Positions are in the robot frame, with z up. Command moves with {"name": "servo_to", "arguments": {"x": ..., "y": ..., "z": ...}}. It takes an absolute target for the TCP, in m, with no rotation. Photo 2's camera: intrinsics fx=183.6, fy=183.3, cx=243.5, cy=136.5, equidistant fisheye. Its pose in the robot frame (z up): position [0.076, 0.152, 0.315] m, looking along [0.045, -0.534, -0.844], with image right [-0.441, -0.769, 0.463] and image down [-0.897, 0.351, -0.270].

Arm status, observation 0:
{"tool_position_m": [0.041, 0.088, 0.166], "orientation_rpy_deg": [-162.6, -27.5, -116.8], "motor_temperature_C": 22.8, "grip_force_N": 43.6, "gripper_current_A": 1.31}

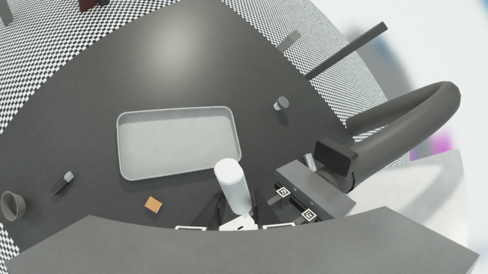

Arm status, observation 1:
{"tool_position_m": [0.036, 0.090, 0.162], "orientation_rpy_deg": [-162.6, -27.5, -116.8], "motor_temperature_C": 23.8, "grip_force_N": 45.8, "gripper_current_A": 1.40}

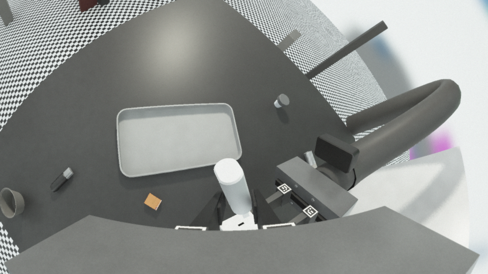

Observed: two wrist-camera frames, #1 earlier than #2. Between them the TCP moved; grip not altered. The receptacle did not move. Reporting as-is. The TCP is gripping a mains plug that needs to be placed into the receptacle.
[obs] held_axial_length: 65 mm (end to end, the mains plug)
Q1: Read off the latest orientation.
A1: [-162.6, -27.5, -116.8]
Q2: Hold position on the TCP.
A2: {"name": "servo_to", "arguments": {"x": 0.036, "y": 0.090, "z": 0.162}}
